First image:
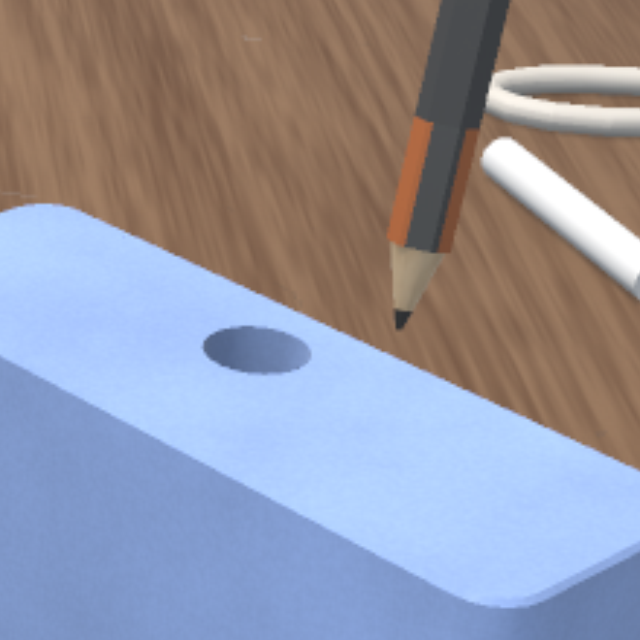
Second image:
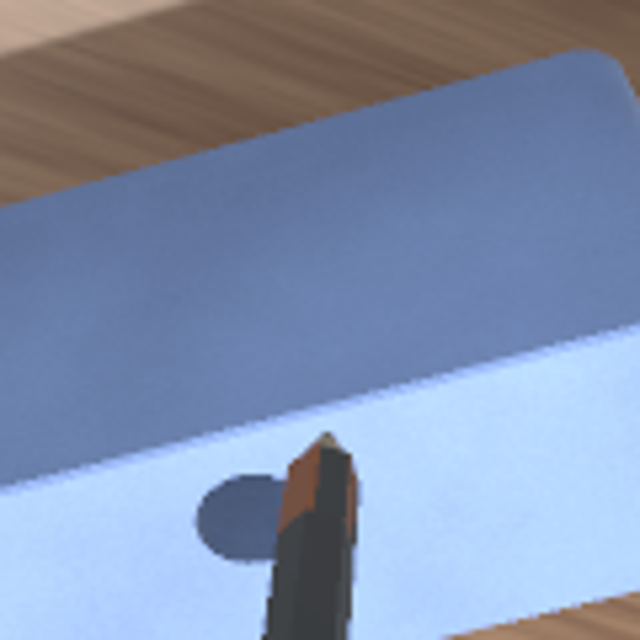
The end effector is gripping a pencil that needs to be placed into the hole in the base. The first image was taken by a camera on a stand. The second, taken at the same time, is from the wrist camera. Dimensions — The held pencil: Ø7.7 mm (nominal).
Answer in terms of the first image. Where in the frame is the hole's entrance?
(256, 350)
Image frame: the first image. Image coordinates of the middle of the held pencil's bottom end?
(398, 329)
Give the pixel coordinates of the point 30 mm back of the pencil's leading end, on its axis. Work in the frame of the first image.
(456, 81)
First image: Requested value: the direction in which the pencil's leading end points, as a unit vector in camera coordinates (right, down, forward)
[-0.17, 0.94, 0.28]
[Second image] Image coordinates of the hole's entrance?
(253, 519)
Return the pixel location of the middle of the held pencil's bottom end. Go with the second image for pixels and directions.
(328, 433)
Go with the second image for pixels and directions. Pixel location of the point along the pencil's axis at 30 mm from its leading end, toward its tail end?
(313, 568)
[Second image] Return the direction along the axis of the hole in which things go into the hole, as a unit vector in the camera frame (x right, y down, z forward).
[-0.03, -0.51, 0.86]
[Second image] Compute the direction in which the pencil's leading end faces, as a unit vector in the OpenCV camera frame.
[0.11, -0.30, 0.95]
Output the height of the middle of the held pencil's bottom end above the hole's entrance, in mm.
3.6 mm
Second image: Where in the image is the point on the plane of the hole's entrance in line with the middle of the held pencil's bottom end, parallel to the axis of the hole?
(325, 413)
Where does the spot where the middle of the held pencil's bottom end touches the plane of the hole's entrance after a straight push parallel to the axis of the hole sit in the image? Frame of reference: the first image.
(395, 357)
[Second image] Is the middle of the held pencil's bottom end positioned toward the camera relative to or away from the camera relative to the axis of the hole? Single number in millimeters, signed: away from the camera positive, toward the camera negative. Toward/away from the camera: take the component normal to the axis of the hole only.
-13.6
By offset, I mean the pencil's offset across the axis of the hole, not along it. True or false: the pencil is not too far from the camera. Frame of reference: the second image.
True
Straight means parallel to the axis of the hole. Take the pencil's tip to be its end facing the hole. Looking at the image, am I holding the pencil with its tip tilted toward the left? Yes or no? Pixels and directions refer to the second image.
No
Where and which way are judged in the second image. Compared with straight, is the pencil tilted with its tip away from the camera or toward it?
It's tilted with its tip away from the camera.
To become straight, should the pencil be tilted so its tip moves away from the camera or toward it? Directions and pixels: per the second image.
It should be tilted so its tip moves toward the camera.
